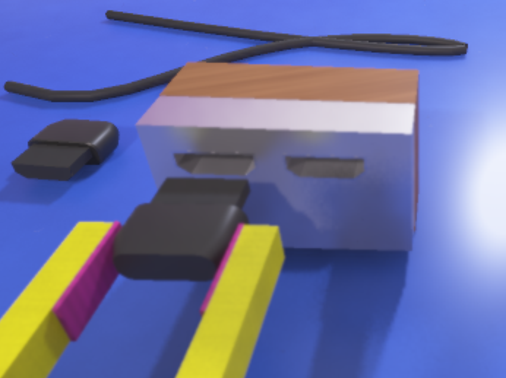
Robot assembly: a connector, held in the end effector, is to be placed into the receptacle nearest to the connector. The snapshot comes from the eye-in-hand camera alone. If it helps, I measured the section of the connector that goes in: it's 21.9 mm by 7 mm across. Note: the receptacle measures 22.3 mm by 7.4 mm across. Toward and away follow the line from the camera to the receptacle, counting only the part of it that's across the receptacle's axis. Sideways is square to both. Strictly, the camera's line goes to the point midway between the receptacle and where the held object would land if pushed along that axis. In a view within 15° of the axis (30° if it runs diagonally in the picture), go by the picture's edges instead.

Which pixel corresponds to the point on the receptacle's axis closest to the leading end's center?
(205, 182)
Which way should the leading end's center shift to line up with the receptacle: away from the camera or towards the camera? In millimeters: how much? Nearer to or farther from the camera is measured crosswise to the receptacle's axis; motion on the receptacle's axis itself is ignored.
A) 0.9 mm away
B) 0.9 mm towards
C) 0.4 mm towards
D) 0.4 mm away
B
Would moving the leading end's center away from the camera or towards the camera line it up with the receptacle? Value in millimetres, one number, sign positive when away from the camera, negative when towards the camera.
-0.9
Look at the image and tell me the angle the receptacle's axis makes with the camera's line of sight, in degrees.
42
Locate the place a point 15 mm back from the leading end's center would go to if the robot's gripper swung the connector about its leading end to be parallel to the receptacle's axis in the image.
(189, 224)
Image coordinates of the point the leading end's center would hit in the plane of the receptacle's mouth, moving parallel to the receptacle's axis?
(220, 169)
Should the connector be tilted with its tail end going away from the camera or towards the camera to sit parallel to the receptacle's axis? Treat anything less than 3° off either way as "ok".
ok
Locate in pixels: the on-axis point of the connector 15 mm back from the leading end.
(189, 224)
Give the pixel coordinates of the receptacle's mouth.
(215, 164)
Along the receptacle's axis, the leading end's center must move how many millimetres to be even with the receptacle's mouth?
8.3 mm
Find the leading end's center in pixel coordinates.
(210, 187)
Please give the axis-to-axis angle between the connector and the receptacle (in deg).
0
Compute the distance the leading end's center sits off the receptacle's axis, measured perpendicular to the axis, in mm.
2.1
